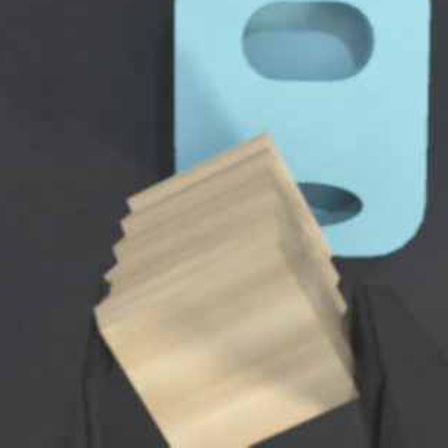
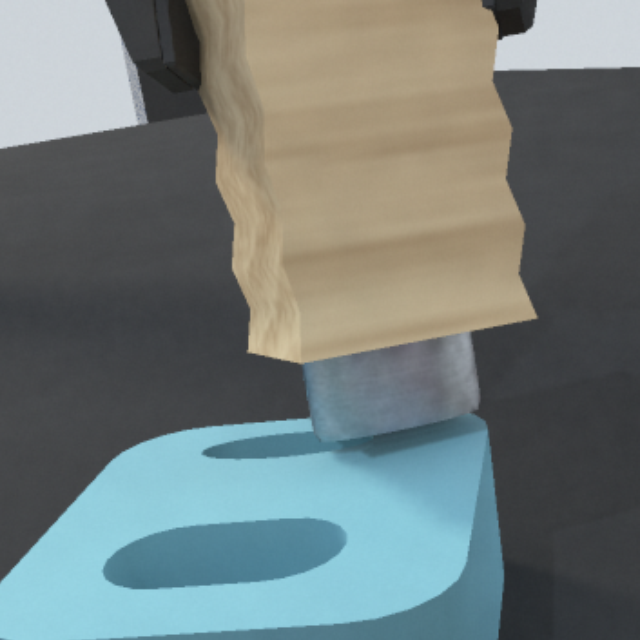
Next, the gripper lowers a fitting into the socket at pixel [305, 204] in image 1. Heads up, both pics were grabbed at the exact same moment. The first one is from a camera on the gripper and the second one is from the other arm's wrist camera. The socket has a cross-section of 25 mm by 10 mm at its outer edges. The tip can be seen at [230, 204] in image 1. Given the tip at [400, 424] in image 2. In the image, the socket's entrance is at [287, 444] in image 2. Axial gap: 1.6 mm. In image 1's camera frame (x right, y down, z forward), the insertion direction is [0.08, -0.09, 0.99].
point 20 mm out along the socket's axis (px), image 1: [309, 225]
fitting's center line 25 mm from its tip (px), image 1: [230, 251]
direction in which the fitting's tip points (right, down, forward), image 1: [0.03, -0.25, 0.97]
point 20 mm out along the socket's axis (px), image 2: [262, 306]
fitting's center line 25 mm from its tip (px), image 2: [370, 242]
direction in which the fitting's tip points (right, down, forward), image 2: [0.15, 0.96, 0.24]
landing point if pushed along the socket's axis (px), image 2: [401, 435]
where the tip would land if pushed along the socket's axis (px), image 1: [230, 203]
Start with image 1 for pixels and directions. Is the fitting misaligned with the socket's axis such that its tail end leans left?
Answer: no
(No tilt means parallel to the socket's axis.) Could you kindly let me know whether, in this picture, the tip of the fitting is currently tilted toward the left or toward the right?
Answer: The tip is tilted toward the left.
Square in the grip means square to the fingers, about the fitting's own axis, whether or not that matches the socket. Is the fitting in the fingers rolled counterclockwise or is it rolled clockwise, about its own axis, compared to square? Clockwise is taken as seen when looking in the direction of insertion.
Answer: counterclockwise
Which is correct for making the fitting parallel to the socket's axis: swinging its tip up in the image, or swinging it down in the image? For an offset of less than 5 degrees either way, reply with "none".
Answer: down
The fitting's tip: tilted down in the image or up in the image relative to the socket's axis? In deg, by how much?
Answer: up, 9 degrees
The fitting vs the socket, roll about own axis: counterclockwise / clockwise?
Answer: counterclockwise
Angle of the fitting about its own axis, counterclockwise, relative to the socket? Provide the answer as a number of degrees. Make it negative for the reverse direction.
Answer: 28
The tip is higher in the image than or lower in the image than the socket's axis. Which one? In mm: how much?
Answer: 0 mm
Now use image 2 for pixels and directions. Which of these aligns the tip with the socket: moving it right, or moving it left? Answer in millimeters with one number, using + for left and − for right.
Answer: 16
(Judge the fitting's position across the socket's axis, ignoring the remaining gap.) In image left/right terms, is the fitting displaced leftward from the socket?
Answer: No
